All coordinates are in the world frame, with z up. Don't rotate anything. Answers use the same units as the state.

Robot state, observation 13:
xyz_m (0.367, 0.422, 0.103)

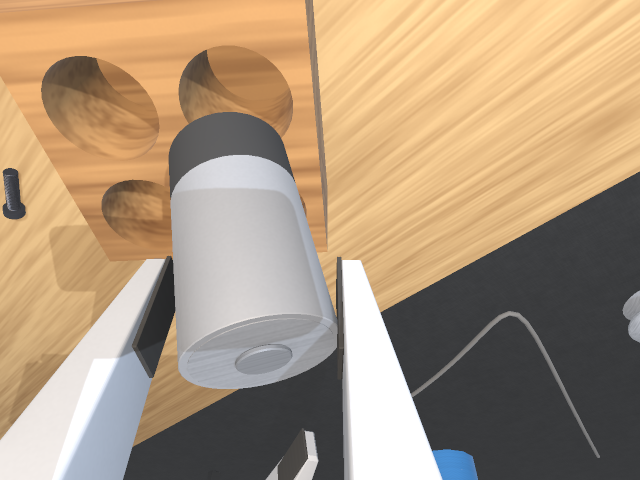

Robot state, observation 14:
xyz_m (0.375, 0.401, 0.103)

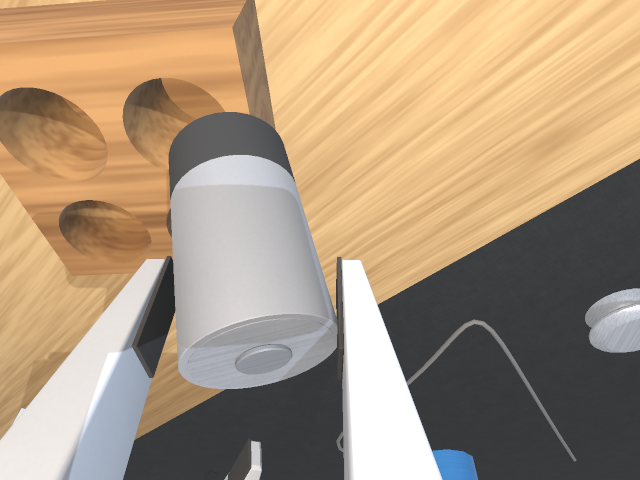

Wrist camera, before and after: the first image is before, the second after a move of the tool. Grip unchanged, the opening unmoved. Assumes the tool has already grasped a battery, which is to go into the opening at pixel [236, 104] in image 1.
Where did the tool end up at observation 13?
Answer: (0.367, 0.422, 0.103)
